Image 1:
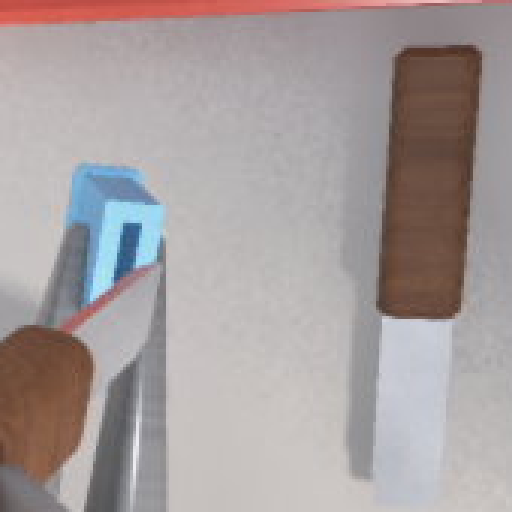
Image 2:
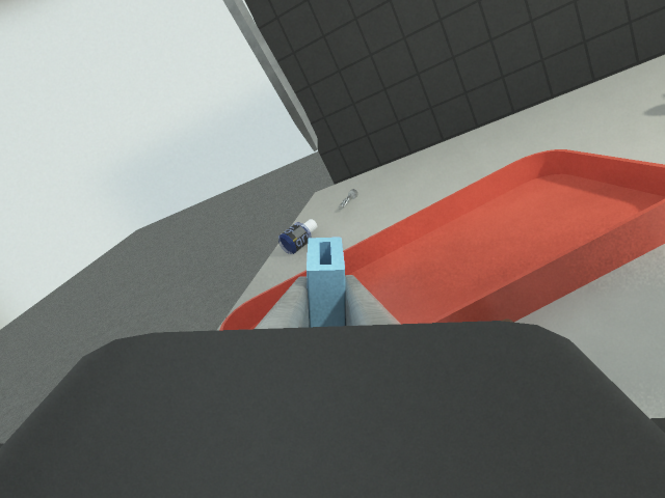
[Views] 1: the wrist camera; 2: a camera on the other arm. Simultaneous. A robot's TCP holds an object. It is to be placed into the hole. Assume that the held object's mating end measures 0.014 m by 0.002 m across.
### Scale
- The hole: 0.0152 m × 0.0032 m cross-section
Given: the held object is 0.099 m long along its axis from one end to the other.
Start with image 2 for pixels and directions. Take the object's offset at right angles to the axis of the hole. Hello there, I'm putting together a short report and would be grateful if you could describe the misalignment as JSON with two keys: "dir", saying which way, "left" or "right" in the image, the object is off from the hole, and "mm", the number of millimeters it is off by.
{"dir": "left", "mm": 1.5}
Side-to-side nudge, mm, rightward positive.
1.5 mm
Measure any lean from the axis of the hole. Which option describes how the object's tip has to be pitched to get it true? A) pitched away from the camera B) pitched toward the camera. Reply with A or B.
B
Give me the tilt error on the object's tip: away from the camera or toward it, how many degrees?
Away from the camera, 4.5°
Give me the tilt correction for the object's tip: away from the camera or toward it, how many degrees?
Toward the camera, 4.5°
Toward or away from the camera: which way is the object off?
Away from the camera
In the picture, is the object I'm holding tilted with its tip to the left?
No
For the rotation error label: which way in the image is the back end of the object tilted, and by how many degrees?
Left, 27.5°
